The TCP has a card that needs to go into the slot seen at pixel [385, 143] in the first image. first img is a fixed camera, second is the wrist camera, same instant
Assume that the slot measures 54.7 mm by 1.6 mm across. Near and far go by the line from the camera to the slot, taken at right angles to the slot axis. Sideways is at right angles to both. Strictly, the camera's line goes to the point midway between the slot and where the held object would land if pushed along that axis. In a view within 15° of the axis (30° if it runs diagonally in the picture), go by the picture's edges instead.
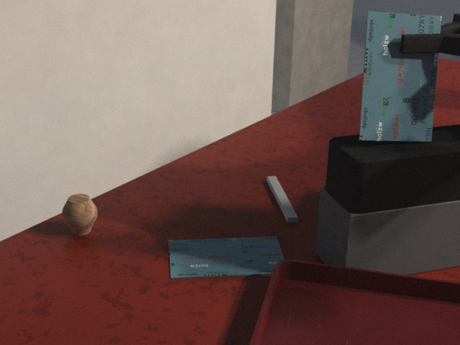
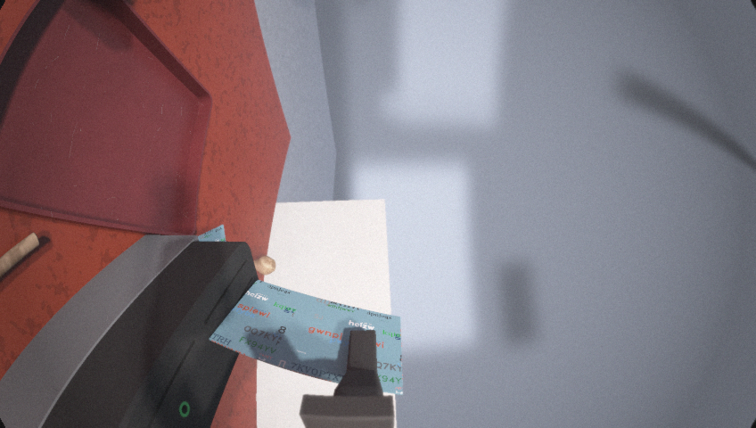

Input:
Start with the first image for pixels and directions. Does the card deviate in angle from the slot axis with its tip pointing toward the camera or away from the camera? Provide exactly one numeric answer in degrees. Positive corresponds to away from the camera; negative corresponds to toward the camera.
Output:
-15
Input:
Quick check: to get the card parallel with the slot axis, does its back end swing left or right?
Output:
Right
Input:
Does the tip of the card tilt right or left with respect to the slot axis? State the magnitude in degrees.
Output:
Right, 3°
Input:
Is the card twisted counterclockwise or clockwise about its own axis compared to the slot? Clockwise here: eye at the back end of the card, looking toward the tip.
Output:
Clockwise
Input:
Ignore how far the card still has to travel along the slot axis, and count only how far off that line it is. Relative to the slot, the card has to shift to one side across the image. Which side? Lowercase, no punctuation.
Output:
left
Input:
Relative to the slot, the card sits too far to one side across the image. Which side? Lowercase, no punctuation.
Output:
right
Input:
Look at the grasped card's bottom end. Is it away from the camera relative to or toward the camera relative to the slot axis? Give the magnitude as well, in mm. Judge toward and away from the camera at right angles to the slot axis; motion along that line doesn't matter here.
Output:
Toward, 1.7 mm
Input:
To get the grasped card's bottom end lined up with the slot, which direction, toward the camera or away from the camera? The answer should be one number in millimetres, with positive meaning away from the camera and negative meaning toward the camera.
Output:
1.7
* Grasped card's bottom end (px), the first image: [395, 141]
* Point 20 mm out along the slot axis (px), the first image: [389, 116]
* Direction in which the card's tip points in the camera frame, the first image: [-0.04, 0.99, 0.15]
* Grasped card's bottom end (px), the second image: [235, 305]
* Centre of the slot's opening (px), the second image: [236, 306]
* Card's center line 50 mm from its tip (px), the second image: [329, 335]
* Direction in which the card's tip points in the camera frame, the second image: [-0.97, -0.24, -0.02]
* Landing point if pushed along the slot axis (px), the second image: [230, 305]
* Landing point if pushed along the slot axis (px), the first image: [394, 145]
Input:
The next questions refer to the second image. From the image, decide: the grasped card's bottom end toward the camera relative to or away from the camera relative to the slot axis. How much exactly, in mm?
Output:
Toward, 6.5 mm
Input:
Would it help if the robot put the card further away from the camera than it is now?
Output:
Yes
